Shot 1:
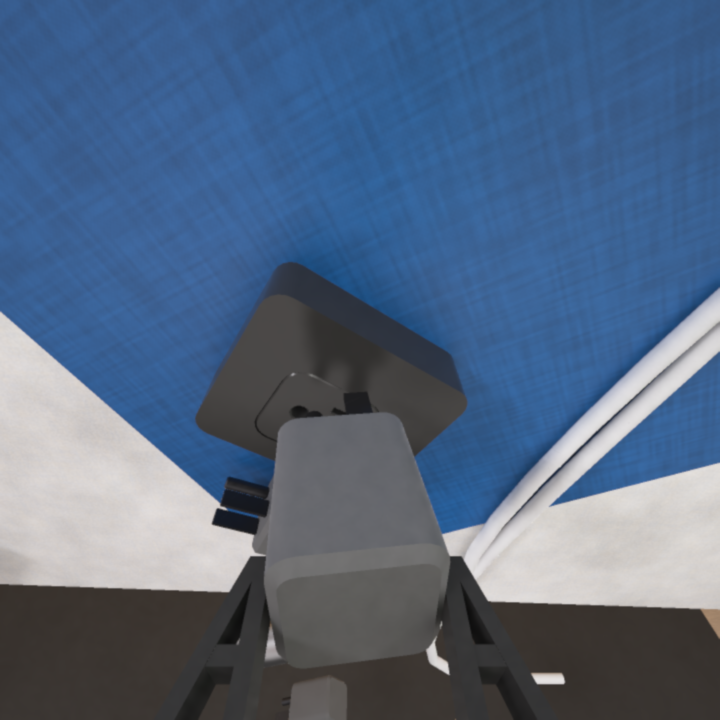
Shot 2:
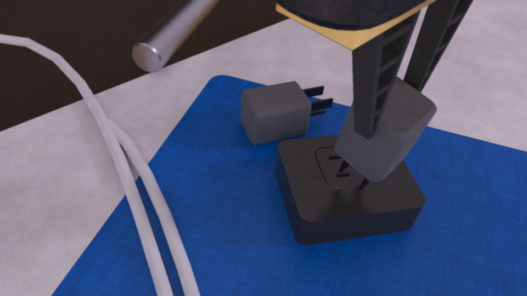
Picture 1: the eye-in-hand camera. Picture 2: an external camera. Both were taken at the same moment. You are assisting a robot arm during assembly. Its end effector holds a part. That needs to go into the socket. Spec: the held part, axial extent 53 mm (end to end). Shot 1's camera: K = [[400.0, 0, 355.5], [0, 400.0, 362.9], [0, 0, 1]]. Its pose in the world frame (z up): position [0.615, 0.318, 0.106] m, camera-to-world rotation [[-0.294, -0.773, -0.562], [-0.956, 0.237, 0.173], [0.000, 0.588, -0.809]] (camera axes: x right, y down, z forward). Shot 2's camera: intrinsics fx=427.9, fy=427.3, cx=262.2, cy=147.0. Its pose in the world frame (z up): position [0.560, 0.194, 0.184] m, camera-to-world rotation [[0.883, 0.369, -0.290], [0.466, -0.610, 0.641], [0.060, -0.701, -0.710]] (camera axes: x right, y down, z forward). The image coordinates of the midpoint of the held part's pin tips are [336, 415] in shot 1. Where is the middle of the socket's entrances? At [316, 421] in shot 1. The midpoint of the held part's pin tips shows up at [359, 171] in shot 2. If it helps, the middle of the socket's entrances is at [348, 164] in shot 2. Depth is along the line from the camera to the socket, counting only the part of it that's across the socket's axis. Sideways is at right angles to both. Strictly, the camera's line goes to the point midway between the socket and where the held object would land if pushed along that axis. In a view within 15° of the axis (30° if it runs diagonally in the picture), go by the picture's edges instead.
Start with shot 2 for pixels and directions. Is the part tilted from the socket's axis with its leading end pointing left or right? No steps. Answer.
Left
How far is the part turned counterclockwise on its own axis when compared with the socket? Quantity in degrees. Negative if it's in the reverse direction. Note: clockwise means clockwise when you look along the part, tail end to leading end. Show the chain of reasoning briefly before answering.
Across its leading end, its midline runs from [348, 162] to [371, 180]
Matched to the socket, that would run from [355, 159] to [364, 183]
So it's rolled about 33° counterclockwise
Answer: +33
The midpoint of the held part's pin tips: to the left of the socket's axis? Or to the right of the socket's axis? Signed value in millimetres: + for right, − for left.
+6.4
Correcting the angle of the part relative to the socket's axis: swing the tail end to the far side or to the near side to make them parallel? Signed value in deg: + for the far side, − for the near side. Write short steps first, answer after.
If it were straight, the part would be seen about 44° from end-on
It's seen about 35° from end-on
Its tail end leans 44 - 35 = 9° to the near side, so its leading end points to the far side
Answer: +9
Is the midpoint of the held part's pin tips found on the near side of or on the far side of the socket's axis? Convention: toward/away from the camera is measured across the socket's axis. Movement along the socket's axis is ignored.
Near side
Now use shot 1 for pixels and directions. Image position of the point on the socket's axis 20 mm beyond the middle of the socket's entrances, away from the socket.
[310, 476]
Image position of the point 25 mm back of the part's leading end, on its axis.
[344, 483]
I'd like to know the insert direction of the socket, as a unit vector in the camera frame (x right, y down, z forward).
[0.00, -0.59, 0.81]
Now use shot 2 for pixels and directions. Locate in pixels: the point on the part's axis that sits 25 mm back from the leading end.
[375, 142]
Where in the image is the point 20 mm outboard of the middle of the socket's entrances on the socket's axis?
[356, 137]
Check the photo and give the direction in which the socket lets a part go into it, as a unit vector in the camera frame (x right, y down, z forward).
[-0.06, 0.70, 0.71]
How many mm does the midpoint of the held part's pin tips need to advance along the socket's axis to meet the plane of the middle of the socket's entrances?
7.9 mm
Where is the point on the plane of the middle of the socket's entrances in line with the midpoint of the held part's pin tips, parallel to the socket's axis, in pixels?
[356, 181]
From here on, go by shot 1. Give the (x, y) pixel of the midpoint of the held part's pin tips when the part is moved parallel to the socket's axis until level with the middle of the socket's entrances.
[337, 396]
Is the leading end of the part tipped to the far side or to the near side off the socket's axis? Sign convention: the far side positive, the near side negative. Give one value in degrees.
+9
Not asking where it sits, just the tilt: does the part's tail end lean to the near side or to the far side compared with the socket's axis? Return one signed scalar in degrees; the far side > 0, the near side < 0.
-9
